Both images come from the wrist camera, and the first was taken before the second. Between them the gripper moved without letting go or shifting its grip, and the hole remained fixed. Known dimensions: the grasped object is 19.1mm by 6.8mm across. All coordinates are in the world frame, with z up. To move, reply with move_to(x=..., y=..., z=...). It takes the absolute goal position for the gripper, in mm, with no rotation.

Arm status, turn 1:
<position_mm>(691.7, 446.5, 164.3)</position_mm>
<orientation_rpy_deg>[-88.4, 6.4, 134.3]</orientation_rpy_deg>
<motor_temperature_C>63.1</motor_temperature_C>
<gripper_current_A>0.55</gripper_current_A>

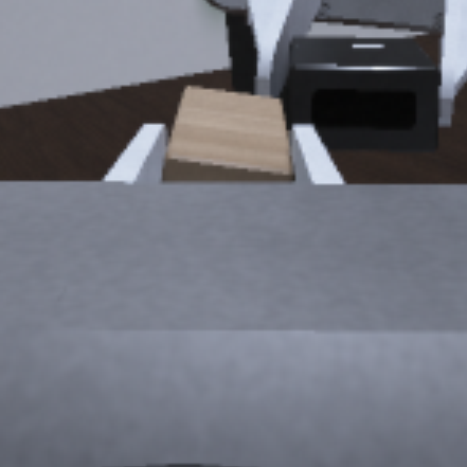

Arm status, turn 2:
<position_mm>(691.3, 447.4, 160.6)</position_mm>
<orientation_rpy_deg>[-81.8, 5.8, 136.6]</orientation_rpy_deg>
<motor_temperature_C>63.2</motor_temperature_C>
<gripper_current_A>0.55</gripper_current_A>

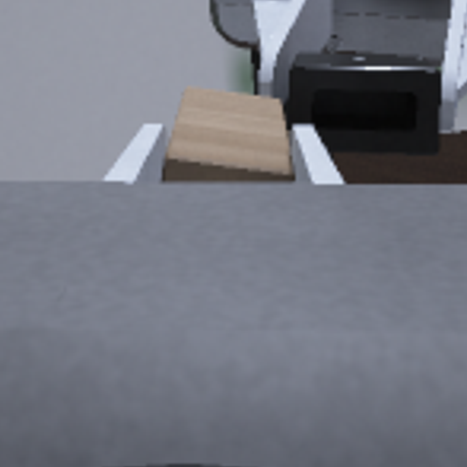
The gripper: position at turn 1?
(691.7, 446.5, 164.3)
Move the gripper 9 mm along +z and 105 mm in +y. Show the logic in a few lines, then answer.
Now at (691.3, 447.4, 160.6)
Move by (0.0, 105.0, 9.0)
x: 691.3 + 0.0 = 691.3
y: 447.4 + 105.0 = 552.4
z: 160.6 + 9.0 = 169.6
So: move_to(x=691.3, y=552.4, z=169.6)
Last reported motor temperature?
63.2 C
